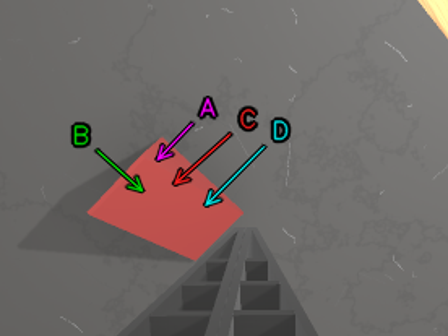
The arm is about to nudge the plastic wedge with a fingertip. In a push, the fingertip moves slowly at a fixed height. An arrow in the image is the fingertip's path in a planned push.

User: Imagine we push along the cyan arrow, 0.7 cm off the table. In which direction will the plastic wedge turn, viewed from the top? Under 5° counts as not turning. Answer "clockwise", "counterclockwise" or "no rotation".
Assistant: clockwise
